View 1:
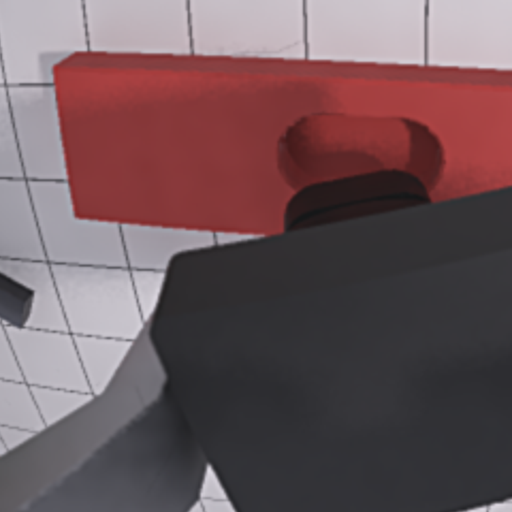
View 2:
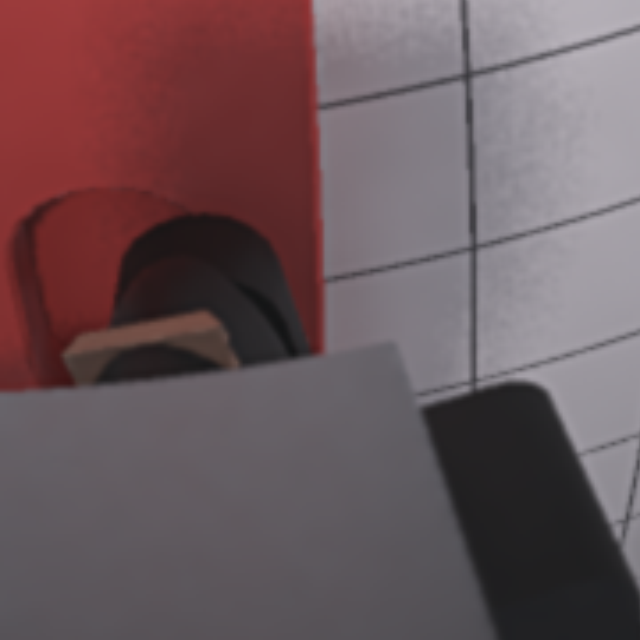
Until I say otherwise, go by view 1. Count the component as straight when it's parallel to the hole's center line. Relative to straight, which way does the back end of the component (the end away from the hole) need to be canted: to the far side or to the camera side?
Far side
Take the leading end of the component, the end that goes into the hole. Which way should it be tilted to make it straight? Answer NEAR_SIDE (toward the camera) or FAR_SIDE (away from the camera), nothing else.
NEAR_SIDE
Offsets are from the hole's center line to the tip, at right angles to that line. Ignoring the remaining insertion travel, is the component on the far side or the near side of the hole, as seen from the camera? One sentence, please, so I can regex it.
It is on the far side.
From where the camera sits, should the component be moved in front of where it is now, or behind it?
in front
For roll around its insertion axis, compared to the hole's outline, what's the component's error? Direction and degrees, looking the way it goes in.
Counterclockwise 11°
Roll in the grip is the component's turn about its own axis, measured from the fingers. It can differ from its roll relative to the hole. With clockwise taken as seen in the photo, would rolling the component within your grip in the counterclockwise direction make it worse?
Yes
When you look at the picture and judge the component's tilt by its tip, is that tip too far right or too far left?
The tip is too far left.
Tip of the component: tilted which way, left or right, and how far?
8° to the left
